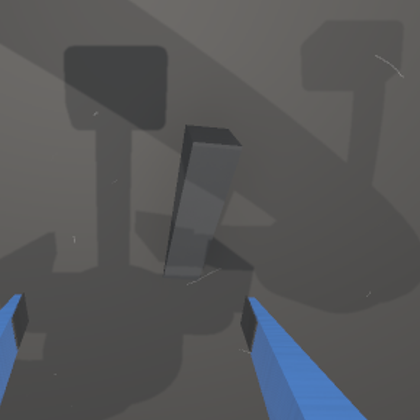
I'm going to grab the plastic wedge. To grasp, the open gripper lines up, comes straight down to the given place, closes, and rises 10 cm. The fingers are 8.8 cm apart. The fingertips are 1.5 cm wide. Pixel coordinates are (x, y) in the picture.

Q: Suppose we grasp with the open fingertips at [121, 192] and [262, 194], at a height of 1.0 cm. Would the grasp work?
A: Yes.
